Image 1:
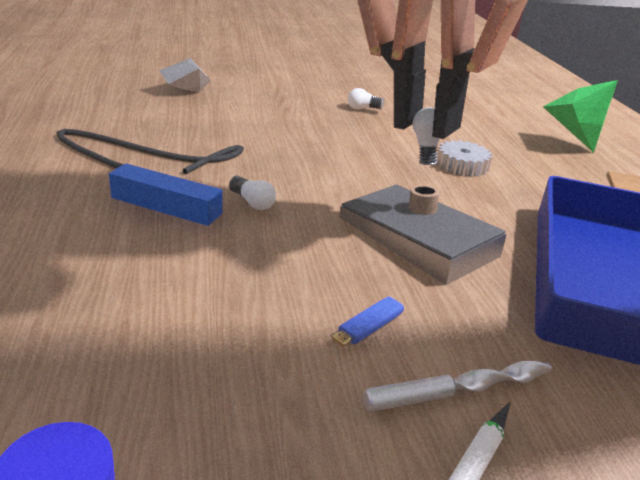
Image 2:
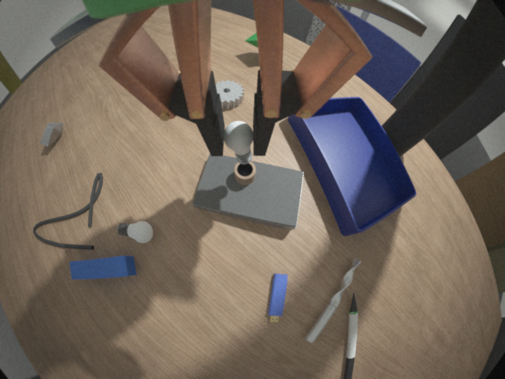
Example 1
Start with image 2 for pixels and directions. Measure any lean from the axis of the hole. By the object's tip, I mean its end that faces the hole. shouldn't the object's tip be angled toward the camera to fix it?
no
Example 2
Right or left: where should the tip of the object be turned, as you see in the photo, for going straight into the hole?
left
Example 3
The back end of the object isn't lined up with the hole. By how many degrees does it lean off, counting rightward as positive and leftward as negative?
-9°
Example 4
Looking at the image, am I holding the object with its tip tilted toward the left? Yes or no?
No
